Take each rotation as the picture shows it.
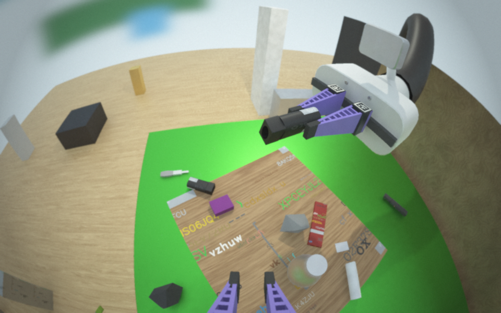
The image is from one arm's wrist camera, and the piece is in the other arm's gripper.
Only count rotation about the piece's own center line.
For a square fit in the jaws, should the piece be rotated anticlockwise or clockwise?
anticlockwise
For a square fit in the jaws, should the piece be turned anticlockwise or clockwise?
anticlockwise
